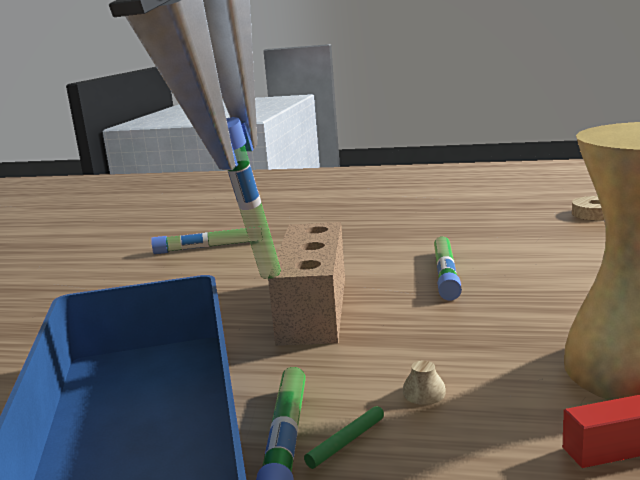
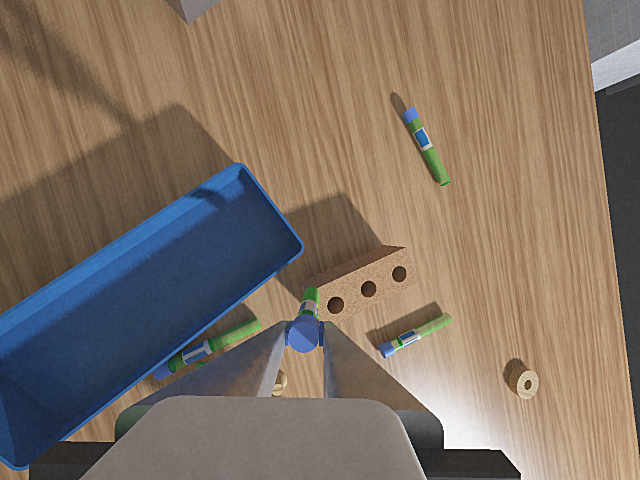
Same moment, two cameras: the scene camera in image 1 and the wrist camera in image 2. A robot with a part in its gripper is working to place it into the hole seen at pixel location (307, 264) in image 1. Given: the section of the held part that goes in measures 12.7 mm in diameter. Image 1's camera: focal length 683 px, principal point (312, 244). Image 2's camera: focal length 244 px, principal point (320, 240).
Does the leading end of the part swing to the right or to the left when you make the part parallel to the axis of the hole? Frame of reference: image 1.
Left
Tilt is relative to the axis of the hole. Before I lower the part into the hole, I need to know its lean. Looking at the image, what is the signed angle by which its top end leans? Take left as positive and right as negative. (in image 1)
9°
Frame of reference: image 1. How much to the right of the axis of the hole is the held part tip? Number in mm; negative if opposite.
-22.7
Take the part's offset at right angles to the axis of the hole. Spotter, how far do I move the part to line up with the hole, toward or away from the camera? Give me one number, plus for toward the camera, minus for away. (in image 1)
-13.3 mm
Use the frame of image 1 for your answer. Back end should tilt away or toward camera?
away
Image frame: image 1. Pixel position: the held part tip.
(270, 273)
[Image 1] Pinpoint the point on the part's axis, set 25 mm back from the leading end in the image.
(260, 238)
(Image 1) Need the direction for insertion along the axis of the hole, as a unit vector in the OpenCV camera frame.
[0.08, 0.95, 0.32]
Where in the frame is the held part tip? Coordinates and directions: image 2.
(311, 293)
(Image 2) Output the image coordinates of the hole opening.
(335, 305)
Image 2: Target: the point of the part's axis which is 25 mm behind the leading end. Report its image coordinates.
(310, 300)
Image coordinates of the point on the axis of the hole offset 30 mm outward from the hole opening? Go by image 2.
(347, 315)
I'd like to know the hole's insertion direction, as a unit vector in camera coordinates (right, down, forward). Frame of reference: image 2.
[-0.26, -0.03, 0.97]
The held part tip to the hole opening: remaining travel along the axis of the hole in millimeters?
1.7 mm
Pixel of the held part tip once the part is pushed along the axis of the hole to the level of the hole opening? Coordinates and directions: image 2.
(311, 292)
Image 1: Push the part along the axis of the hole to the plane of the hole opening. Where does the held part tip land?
(271, 276)
